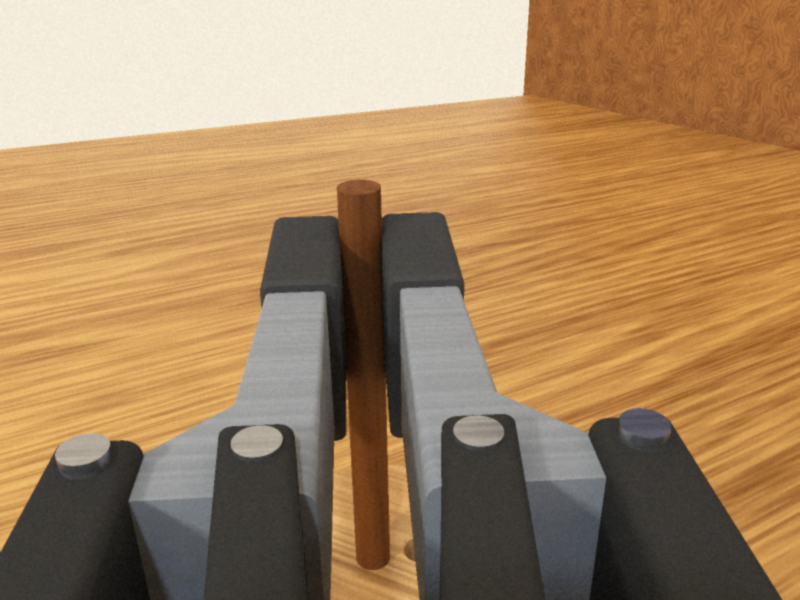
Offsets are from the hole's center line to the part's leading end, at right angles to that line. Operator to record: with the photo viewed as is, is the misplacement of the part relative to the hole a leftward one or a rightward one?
Leftward
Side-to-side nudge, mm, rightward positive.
9.1 mm
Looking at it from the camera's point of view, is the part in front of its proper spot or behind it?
front
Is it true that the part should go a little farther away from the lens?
Yes
